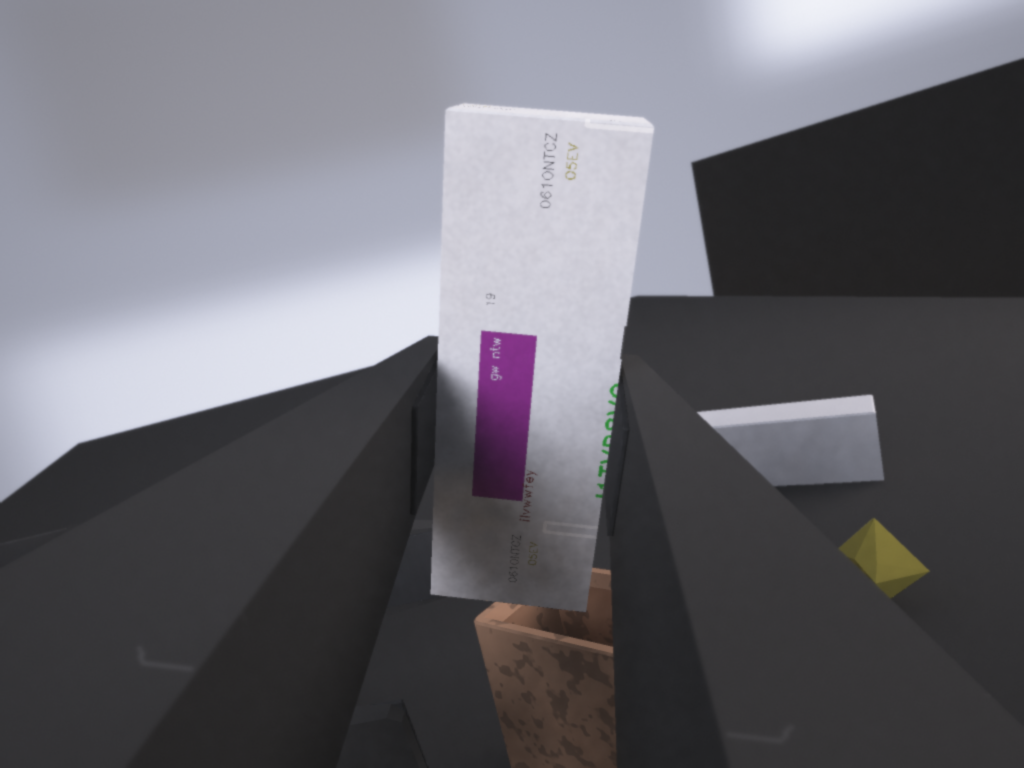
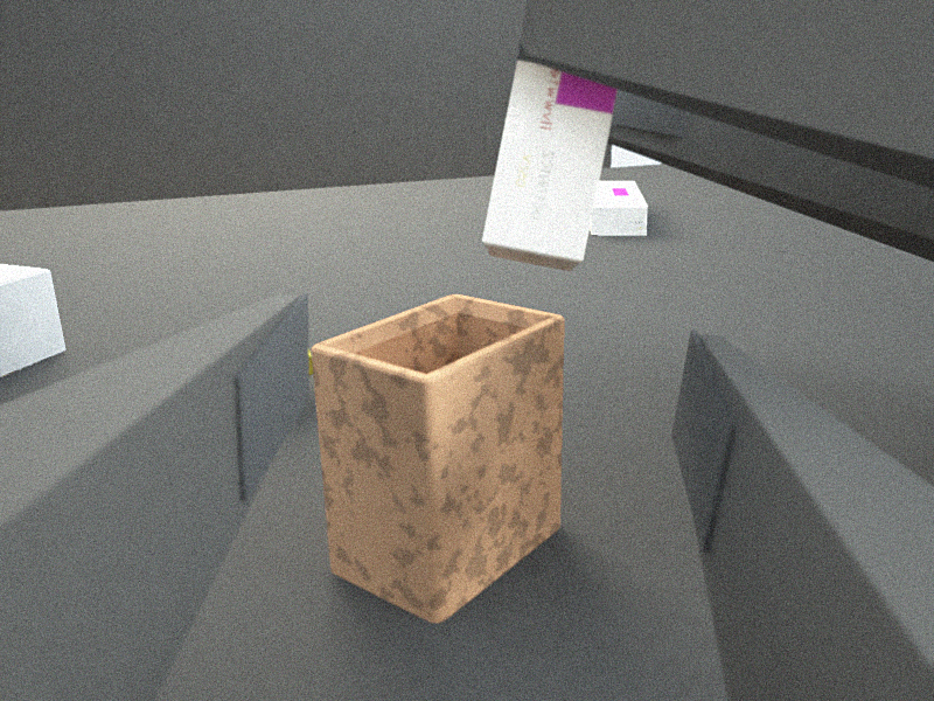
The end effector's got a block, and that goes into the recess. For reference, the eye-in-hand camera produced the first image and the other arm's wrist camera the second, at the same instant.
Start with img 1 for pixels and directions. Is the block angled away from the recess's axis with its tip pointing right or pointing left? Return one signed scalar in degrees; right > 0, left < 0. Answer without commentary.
-16
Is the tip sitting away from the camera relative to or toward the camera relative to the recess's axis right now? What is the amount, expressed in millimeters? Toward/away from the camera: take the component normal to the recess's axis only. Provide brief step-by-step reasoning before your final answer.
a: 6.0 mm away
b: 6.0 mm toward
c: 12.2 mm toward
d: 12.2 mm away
Img 1: tip at [511, 577], recess at [583, 602]
Img 2: tip at [530, 258], recess at [443, 330]
Let g be the gap along the axis, d the offset away from img 1's camera, and s the offset to the right in img 1
s ≈ -10.9 mm
In img 1 it looks 5.9 mm out along the axis: 0.88 g + 0.48 d + 0.02 s = 5.9
In img 2 it looks 12.5 mm across the axis (right is positive): -1.0 d - 0.03 s = 12.5
Solving: g = 13.6 mm, d = -12.2 mm
Answer: c
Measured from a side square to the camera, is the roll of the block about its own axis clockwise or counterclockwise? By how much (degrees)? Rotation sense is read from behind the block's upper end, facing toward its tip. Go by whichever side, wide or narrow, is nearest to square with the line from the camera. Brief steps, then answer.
Across its tip, its midline runs from [438, 569] to [585, 585]
Square to the camera, that would run from [437, 570] to [585, 584]
So it's rolled about 2° clockwise
Answer: Clockwise, 2°
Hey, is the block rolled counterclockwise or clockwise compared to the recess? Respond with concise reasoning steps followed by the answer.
Across its tip, its midline runs from [438, 569] to [585, 585]
Matched to the recess, that would run from [456, 546] to [573, 612]
So it's rolled about 33° counterclockwise
Answer: Counterclockwise
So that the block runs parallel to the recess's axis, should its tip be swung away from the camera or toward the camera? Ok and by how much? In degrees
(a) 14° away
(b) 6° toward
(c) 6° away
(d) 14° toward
d
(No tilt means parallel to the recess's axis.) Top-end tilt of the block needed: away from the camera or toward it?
The top end needs tilting 14° away from the camera.
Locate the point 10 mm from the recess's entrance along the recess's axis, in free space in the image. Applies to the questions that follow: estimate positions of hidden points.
[572, 551]
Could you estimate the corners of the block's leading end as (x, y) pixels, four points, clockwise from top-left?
[444, 545], [585, 560], [585, 613], [430, 595]
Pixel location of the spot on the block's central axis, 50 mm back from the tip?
[537, 270]
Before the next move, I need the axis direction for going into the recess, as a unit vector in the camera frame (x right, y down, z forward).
[0.22, 0.96, 0.19]
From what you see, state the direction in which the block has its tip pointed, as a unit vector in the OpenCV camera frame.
[-0.07, 0.91, 0.40]
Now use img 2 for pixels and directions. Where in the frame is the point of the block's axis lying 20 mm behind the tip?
[559, 114]
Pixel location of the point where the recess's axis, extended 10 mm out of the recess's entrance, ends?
[441, 267]
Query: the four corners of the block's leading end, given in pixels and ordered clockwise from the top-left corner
[481, 243], [582, 262], [571, 271], [488, 255]
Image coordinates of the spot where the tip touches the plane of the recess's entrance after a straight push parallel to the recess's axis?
[530, 351]
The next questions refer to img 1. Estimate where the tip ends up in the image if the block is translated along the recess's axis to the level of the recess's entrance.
[529, 653]
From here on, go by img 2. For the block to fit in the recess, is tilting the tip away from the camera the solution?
Yes
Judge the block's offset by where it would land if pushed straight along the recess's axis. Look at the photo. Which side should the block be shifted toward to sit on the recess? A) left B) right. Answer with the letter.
A
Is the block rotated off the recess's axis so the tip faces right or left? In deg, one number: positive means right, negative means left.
-12
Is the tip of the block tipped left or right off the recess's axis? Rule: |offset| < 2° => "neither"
Left
